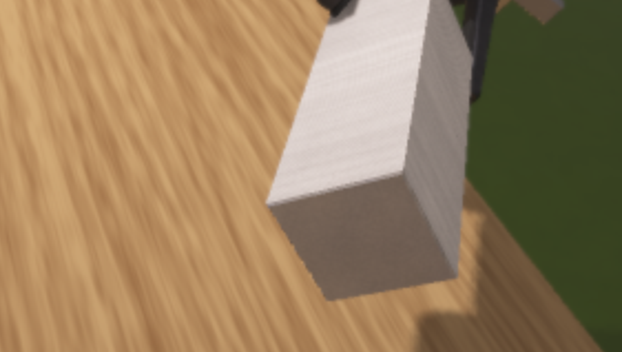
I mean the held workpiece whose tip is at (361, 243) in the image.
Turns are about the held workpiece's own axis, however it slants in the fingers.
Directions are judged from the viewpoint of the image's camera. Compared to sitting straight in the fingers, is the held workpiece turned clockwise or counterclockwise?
Clockwise
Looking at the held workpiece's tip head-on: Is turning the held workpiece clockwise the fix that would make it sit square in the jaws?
No
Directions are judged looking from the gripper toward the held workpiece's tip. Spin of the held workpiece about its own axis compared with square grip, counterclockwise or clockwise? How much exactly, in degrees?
Counterclockwise, 29°
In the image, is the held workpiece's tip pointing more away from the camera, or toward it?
Toward
